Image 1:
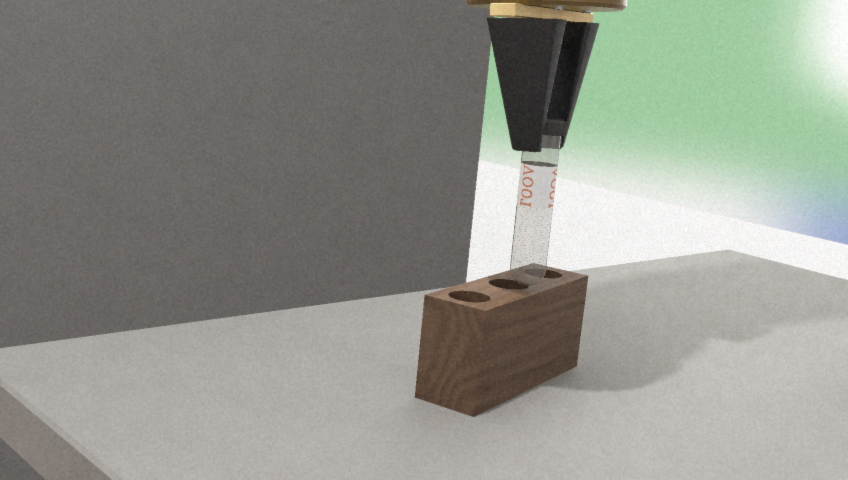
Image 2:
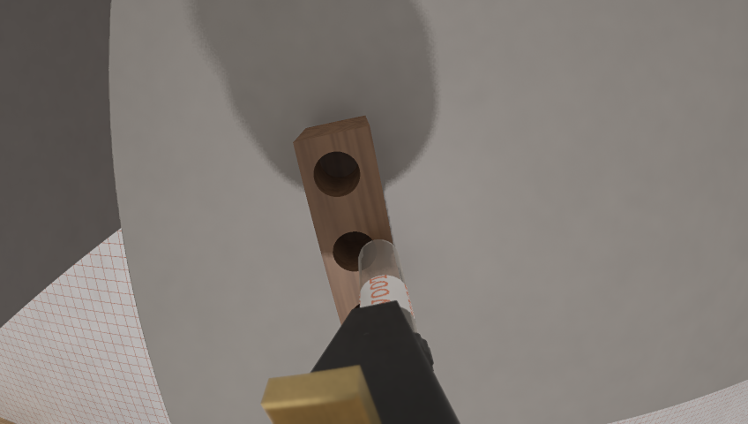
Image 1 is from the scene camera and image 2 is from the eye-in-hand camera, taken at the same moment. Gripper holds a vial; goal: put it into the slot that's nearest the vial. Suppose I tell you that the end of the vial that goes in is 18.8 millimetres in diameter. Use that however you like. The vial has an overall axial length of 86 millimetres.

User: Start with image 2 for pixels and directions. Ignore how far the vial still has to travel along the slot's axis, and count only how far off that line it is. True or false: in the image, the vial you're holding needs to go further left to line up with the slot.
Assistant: True
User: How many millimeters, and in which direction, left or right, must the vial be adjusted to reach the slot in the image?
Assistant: 11.1 mm, left
